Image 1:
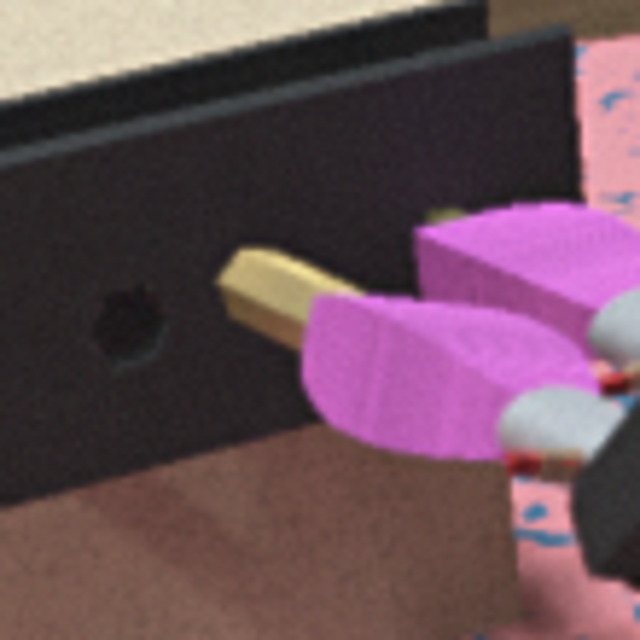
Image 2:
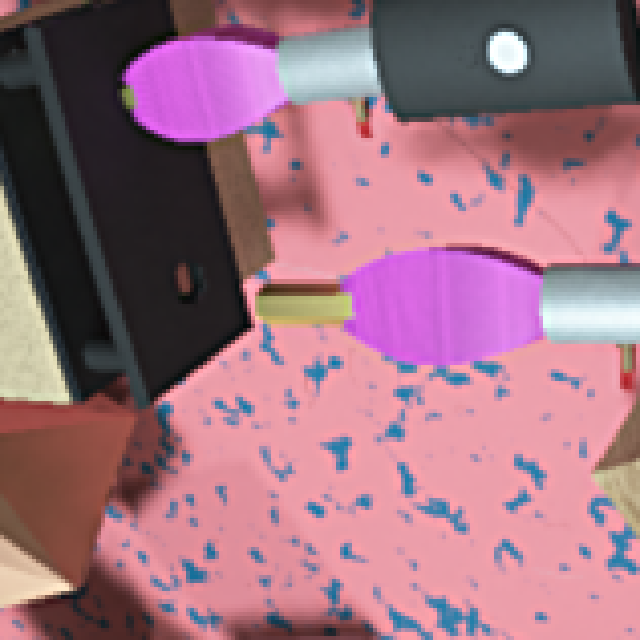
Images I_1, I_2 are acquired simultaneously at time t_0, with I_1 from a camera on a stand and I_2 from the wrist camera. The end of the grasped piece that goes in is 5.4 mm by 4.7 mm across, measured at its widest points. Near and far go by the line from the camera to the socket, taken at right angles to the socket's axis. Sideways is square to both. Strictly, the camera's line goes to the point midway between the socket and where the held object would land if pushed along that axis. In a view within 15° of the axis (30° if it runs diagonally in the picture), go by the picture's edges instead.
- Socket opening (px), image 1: [131, 326]
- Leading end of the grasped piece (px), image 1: [250, 283]
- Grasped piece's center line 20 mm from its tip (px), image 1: [398, 355]
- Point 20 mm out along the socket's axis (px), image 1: [262, 396]
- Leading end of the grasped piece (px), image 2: [265, 303]
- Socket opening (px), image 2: [189, 282]
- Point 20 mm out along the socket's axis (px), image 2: [305, 281]
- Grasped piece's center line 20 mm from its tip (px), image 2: [402, 304]
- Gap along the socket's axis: 19.3 mm
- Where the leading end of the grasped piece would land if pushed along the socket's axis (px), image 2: [153, 303]
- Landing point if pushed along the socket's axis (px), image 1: [125, 222]
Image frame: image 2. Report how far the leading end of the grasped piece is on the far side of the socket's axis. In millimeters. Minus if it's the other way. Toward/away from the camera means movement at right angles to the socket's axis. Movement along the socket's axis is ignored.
-7.4
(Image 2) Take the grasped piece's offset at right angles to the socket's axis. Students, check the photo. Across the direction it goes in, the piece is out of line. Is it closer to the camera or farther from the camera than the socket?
Closer
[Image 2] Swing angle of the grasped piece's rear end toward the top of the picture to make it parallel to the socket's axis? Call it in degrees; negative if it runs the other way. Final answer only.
0
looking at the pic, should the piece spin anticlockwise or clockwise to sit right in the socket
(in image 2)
anticlockwise
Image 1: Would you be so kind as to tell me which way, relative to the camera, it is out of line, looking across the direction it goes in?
Toward the camera
